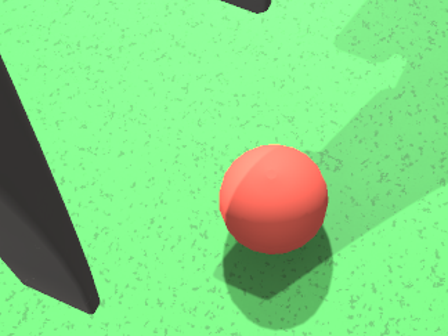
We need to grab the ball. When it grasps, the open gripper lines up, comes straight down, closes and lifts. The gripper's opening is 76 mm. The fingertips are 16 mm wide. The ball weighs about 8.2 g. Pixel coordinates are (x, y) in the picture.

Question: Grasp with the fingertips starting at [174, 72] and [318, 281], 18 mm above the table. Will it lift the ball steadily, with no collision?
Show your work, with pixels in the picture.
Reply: Way in: clear.
The fingers overlap it by 12 mm from their tips.
Width at the pads: 28 mm
Once gripped, the pads press on it about 10° from head-on.
Weight: about 8.2 g
Center of mass: [273, 198], 3 mm horizontally from the middle of where it's gripped
The pads can hold that.
Answer: Yes
